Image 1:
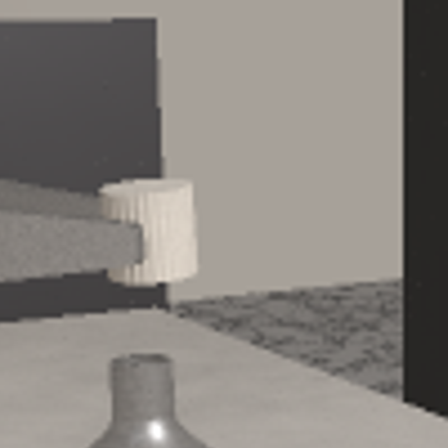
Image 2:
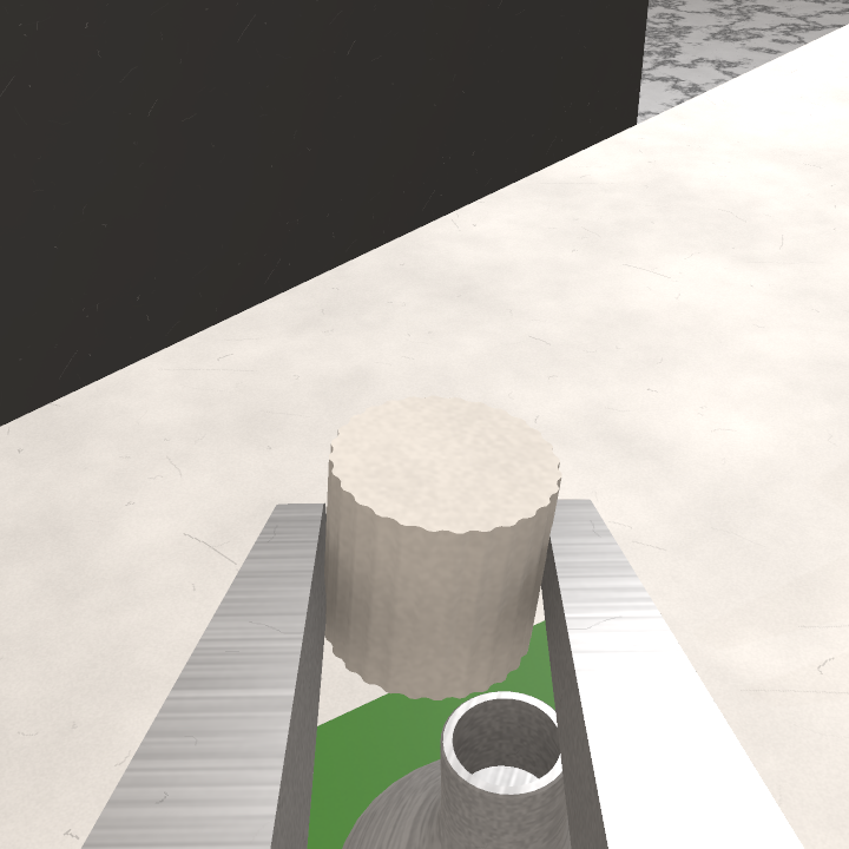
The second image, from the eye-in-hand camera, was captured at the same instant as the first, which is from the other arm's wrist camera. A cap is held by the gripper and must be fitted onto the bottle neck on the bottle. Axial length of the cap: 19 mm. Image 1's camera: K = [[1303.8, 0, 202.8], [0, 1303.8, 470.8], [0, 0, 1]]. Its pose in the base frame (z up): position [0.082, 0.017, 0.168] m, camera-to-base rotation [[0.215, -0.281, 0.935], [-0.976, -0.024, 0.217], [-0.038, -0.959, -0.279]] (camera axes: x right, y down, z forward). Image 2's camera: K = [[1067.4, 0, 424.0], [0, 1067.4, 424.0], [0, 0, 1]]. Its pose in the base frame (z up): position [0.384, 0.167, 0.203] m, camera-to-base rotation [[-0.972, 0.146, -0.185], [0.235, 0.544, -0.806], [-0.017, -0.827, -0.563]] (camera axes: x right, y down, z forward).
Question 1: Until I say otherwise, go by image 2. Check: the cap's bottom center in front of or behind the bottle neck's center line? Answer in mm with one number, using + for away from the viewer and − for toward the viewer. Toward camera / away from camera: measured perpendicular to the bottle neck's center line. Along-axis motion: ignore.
-0.5
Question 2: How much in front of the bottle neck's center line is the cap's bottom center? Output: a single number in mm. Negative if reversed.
0.5
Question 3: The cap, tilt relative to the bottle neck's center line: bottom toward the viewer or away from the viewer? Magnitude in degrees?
1 degree toward
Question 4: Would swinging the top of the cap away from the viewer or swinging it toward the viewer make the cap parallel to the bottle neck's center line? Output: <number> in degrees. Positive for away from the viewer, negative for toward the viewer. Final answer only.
-1
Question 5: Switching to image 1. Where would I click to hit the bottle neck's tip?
(140, 360)
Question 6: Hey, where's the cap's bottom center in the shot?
(153, 273)
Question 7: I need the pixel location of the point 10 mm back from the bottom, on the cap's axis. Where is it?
(149, 229)
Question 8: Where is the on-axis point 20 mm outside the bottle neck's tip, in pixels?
(136, 270)
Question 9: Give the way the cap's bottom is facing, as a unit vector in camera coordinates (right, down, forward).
[0.07, 0.93, 0.37]
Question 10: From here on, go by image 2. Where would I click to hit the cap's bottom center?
(427, 619)
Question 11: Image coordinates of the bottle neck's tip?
(506, 740)
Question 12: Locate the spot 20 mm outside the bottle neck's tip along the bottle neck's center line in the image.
(512, 604)
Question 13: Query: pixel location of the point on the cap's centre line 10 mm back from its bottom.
(436, 541)
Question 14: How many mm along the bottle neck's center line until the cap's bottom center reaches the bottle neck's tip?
18.3 mm
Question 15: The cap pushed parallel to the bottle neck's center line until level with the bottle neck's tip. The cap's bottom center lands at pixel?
(429, 742)
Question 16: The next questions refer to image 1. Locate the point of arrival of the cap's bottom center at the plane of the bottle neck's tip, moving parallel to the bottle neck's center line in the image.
(157, 353)
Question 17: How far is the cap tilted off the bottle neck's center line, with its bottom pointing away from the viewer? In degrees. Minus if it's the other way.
5
